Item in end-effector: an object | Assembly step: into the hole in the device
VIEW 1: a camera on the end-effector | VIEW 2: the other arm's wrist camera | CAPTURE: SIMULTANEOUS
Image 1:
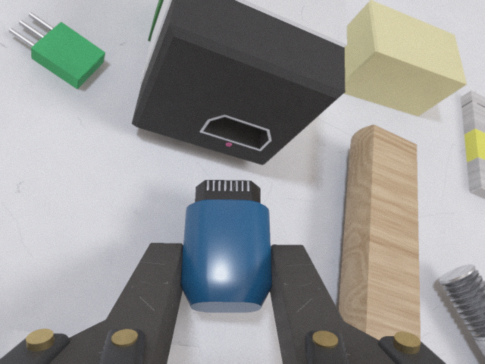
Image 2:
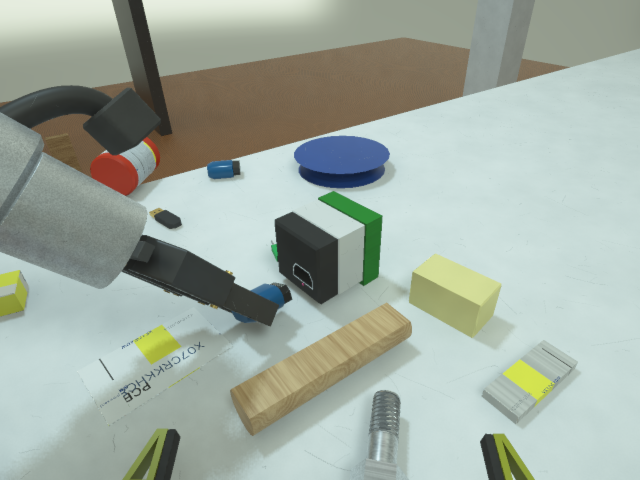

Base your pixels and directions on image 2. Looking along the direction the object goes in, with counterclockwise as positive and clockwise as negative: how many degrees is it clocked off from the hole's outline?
22°
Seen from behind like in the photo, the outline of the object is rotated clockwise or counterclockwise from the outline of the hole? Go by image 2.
counterclockwise
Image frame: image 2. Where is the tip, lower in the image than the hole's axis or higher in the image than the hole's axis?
Lower
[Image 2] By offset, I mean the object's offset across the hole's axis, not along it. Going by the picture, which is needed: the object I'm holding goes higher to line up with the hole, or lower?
higher
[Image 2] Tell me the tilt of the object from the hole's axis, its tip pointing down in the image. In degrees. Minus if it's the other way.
1
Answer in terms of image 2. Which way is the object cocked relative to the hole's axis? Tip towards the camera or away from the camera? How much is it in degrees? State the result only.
6° away
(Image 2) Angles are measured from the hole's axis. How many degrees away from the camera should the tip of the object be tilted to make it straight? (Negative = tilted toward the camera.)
-6°
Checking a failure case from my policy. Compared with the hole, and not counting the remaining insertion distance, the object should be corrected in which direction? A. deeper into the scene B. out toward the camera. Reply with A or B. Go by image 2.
B
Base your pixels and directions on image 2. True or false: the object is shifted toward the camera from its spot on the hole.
False
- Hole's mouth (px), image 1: (238, 132)
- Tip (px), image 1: (228, 188)
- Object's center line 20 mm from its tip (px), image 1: (227, 246)
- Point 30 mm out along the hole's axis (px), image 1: (229, 215)
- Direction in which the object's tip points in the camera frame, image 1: [0.00, -0.87, 0.49]
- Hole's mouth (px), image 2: (302, 275)
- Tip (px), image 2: (282, 290)
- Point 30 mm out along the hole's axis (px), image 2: (269, 293)
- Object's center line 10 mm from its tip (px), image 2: (271, 296)
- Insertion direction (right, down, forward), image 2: [0.76, -0.38, 0.53]
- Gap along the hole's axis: 1.94 cm
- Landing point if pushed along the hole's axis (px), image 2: (302, 278)
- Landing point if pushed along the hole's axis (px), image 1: (234, 137)
